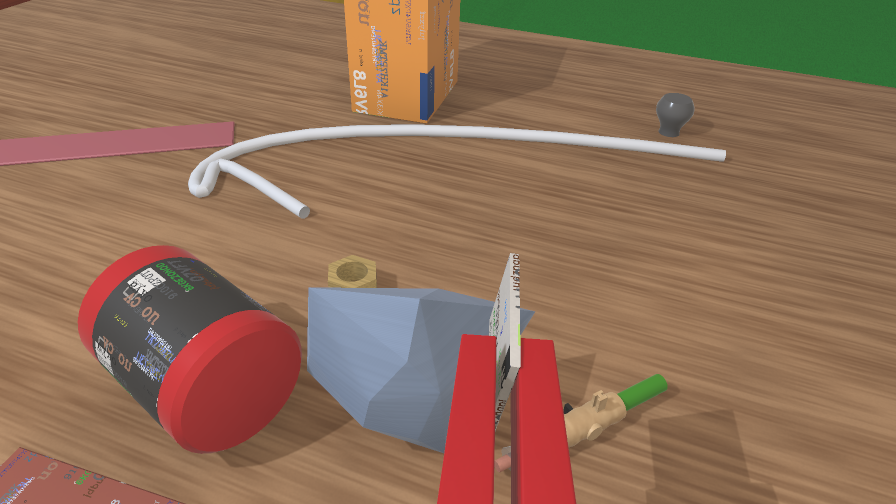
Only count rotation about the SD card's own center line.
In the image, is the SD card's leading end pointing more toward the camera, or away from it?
Away

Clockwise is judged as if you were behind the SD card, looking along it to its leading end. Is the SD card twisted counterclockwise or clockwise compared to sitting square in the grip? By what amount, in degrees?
Clockwise, 8 degrees

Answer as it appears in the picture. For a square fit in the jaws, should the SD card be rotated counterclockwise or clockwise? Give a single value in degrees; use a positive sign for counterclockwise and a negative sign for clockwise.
8
